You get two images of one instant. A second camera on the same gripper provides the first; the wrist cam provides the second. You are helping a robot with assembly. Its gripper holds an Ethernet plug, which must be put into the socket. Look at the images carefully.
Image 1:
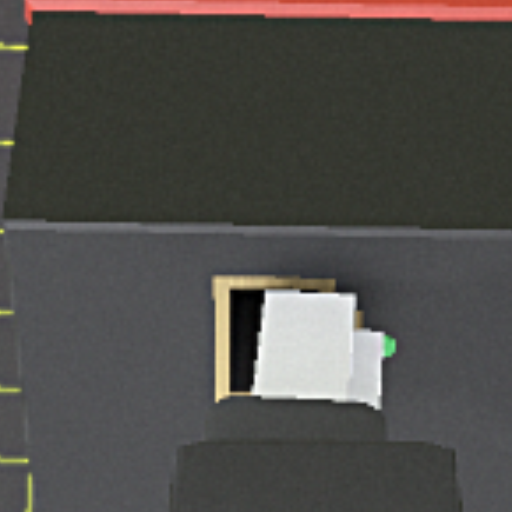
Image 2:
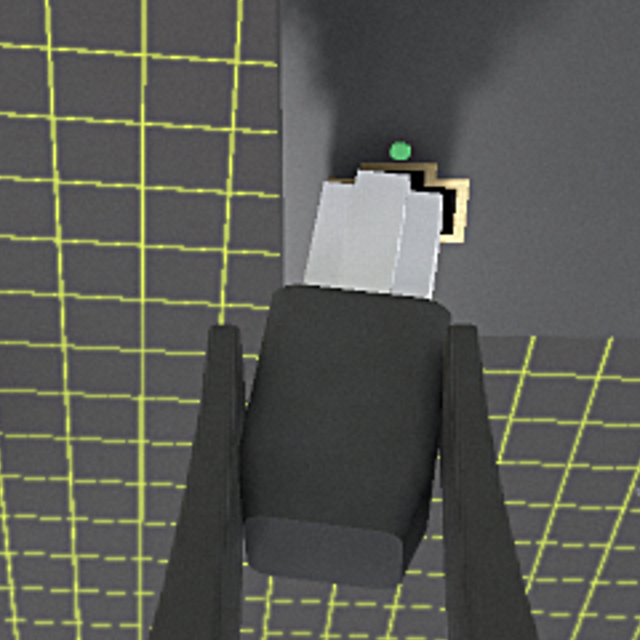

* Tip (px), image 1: (309, 352)
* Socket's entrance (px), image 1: (273, 342)
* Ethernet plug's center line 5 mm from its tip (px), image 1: (305, 394)
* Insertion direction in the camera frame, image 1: [0.00, -0.74, 0.67]
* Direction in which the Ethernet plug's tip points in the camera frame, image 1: [0.06, -0.63, 0.77]
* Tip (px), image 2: (383, 208)
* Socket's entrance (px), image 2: (396, 210)
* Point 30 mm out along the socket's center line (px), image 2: (404, 453)
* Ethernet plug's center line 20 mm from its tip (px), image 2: (354, 373)
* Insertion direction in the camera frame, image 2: [0.00, -0.74, 0.67]
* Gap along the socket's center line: 2.4 mm
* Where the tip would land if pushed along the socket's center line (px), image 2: (382, 191)
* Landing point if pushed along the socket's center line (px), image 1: (309, 329)
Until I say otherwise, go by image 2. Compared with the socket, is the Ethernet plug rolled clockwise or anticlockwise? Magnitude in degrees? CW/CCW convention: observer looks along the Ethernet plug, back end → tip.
1 degree anticlockwise
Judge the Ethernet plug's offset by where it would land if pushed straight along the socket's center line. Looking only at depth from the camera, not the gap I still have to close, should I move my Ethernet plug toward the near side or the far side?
Toward the far side.
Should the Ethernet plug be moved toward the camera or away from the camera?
away from the camera
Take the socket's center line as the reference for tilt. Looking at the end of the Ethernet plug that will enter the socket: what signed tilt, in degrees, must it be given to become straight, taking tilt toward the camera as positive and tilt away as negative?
-3°
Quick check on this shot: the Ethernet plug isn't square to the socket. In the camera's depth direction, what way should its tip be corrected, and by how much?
Away from the camera, 3°
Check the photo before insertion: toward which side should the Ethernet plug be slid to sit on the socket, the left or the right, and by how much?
The right, 1.3 mm
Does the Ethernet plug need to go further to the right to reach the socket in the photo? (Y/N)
Y
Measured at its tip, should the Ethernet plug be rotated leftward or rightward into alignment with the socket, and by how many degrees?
Leftward, 9°
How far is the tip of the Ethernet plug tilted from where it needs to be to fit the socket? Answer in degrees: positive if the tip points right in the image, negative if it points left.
+9°
